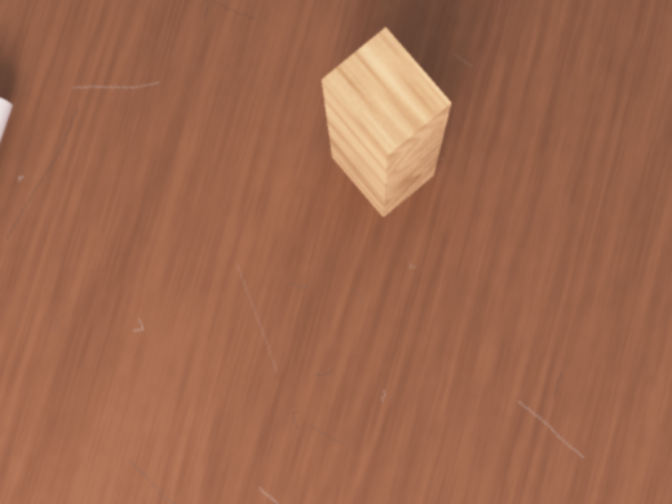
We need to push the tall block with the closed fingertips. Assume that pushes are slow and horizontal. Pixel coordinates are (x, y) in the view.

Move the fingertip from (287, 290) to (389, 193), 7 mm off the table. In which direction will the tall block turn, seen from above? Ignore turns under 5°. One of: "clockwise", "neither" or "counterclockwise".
counterclockwise
